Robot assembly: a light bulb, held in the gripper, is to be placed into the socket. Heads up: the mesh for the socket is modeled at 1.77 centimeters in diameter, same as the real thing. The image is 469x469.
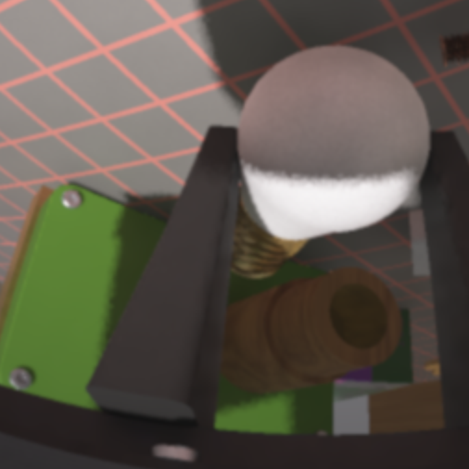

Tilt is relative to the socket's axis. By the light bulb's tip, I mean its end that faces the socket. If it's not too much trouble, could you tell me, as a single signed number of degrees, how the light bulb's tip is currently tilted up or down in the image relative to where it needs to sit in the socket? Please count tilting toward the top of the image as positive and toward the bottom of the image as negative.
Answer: -13.6°

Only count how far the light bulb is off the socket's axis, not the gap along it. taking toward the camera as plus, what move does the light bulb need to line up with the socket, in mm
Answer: -28 mm

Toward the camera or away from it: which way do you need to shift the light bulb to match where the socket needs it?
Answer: Away

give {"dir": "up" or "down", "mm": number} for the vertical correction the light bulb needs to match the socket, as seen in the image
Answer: {"dir": "down", "mm": 25}

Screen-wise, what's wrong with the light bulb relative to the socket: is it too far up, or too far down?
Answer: It's too far up on the screen.

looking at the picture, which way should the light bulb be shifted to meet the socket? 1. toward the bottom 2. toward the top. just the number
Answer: 1
